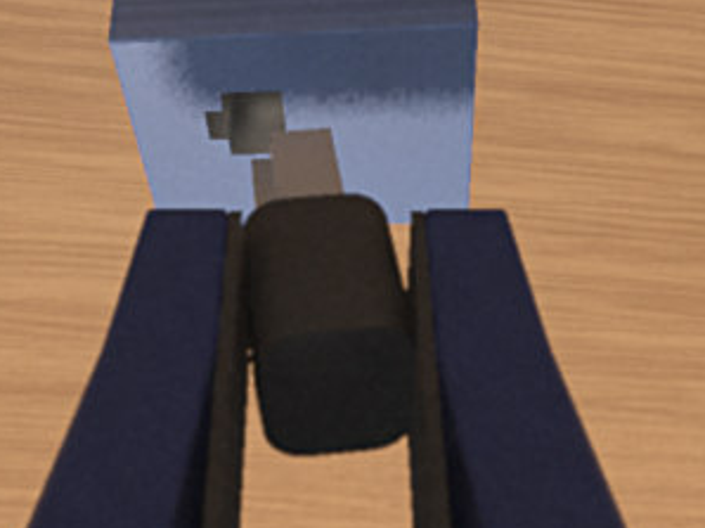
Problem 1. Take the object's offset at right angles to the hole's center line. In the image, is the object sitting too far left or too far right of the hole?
Right

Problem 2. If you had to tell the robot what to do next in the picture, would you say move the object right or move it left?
I'd say move it left.

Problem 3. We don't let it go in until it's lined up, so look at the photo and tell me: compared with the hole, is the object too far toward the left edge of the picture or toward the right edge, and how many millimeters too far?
Toward the right edge, 5.3 mm

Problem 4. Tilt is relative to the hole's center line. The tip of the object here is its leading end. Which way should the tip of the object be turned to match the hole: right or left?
Right

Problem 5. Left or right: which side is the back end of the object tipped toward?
Right

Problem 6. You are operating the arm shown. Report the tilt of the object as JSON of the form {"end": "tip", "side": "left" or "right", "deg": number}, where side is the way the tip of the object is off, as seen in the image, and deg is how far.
{"end": "tip", "side": "left", "deg": 4.8}

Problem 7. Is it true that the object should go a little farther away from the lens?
Yes

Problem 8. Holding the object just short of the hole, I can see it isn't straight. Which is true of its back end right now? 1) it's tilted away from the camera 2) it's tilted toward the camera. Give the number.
2

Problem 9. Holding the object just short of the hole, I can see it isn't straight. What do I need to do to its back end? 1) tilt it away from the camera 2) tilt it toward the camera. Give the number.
1

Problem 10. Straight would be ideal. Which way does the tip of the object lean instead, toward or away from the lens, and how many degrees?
Away from the lens, 21.0°
